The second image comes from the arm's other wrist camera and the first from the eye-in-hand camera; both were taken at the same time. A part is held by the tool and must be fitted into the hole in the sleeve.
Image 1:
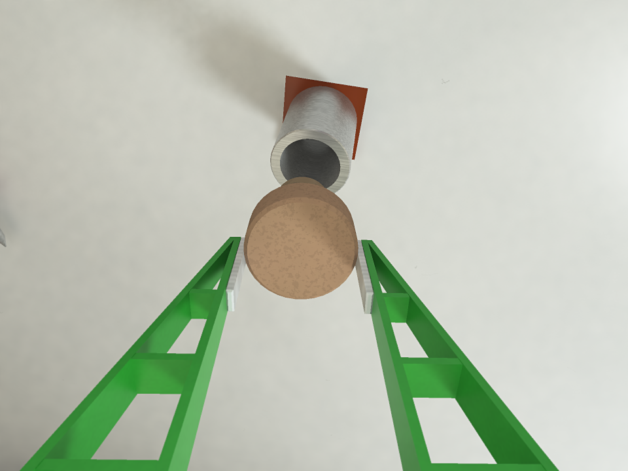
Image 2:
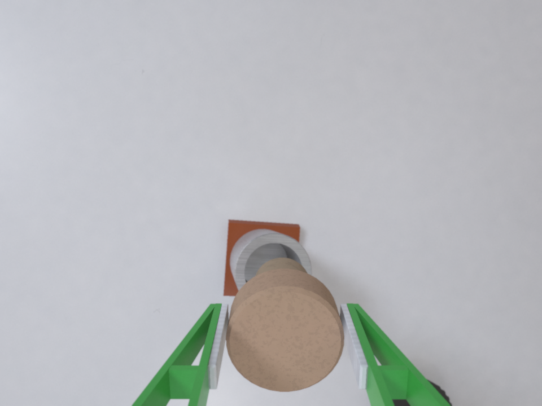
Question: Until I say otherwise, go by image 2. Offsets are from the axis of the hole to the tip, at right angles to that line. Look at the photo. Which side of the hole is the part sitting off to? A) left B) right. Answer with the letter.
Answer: A

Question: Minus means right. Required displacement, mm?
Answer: -0.7 mm

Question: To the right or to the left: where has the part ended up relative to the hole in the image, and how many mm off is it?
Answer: To the left, 0.7 mm

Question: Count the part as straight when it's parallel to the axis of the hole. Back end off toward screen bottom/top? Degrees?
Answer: Toward screen bottom, 15°

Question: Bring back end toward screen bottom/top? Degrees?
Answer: Toward screen top, 15°

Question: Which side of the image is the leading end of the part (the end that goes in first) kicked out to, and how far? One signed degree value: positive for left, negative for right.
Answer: -8°

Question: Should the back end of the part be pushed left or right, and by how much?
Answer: Right, 8°
